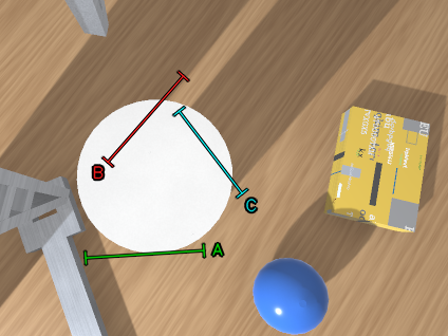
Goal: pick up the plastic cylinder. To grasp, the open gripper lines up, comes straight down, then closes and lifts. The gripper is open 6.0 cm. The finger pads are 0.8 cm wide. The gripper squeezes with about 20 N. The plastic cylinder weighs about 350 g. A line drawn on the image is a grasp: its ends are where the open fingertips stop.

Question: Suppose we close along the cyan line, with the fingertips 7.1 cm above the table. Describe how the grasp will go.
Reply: It slips out as the fingers close.
